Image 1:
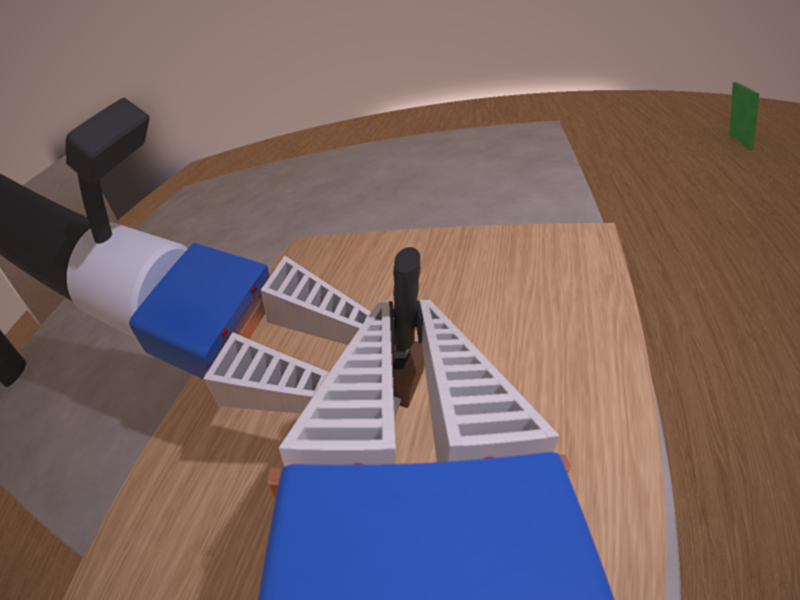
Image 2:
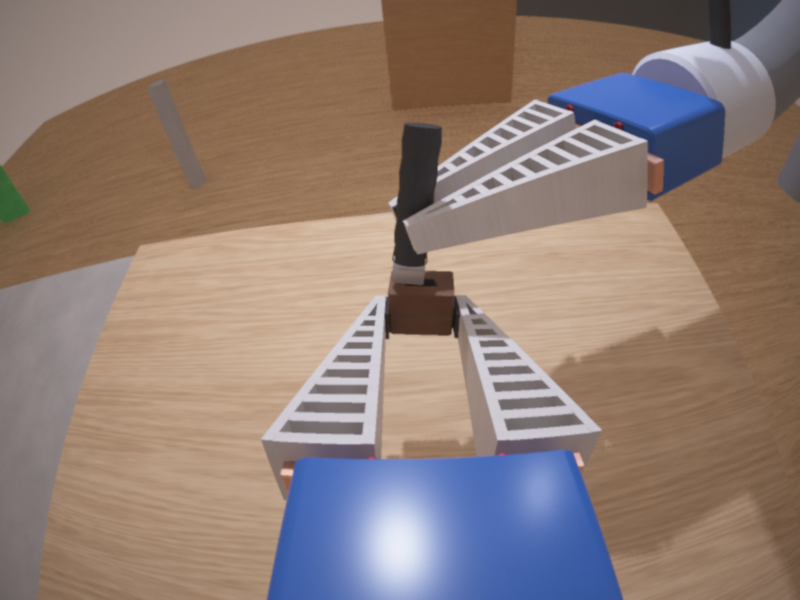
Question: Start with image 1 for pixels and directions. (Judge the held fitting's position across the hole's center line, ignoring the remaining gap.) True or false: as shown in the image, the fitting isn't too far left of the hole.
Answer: True
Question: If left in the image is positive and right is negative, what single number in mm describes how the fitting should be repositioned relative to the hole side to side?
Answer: +1.2 mm
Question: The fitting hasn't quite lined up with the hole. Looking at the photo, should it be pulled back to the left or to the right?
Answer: It should be pulled back to the left.
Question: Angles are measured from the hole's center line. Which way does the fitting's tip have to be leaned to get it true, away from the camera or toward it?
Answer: Toward
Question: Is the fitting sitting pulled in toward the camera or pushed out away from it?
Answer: Pushed out away from the camera, 6.2 mm.
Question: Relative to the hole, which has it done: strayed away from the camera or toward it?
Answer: away
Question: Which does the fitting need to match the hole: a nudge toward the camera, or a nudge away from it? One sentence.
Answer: It needs a nudge toward the camera.
